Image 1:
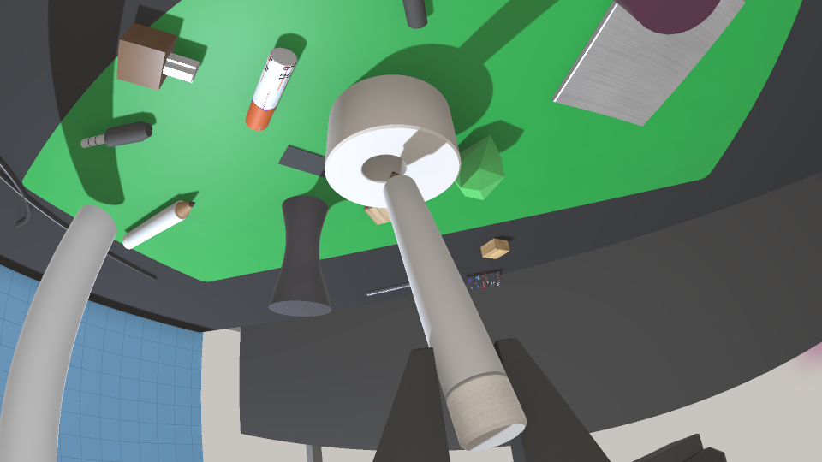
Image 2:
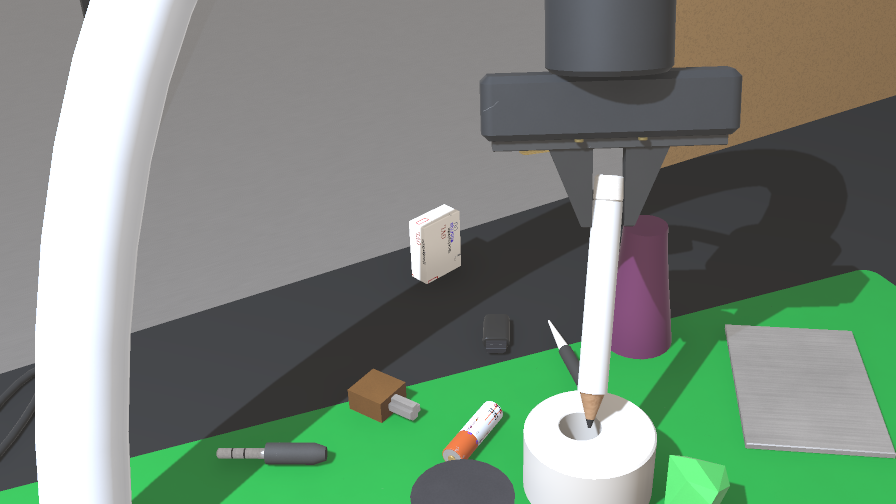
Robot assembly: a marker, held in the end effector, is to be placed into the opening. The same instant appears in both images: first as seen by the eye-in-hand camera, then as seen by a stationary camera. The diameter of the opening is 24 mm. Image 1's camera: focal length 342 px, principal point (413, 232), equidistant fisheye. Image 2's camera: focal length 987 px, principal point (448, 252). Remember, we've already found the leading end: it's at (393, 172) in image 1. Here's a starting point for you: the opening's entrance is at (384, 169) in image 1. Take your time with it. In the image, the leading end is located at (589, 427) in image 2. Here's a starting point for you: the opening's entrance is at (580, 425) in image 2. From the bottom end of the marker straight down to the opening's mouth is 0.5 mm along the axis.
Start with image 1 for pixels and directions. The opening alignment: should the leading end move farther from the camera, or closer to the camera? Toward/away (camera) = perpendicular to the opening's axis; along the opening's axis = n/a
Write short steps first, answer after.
Image 1: leading end at (393, 172), opening at (384, 169)
Image 2: leading end at (589, 427), opening at (580, 425)
Let g be the gap along the axis, d the offset away from image 1's camera, and s the offset to the right in image 1
s ≈ 4.6 mm
In image 1 it looks 2.1 mm out along the axis: 0.8 g + 0.61 d - 0.01 s = 2.1
In image 2 it looks -0.9 mm out along the axis: 0.76 g - 0.64 d + 0.12 s = -0.9
Solving: g = 0.5 mm, d = 2.9 mm
Final answer: Closer
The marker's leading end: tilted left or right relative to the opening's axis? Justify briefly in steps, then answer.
Leading end at (393, 172)
50 mm back along its center line: (412, 223)
If it were straight, that would be at (399, 259)
The difference has a component of 14.1 px right
At about 2.28 px/mm, that's 14.1 / 2.28 = 6.2 mm
Its back end leans asin(6.2 / 50) = 7° that way, so its leading end points left
Final answer: Left
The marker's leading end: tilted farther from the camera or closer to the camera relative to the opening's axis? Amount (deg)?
Farther, 28 deg
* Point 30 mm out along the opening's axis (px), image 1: (387, 218)
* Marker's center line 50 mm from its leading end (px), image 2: (596, 339)
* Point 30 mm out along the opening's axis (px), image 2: (582, 383)
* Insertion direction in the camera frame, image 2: [0.03, 0.86, 0.51]
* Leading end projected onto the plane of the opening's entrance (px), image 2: (589, 428)
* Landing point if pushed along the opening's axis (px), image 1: (393, 172)
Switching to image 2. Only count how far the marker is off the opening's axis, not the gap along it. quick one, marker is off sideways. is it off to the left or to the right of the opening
to the right
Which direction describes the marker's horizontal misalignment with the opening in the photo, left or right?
Right
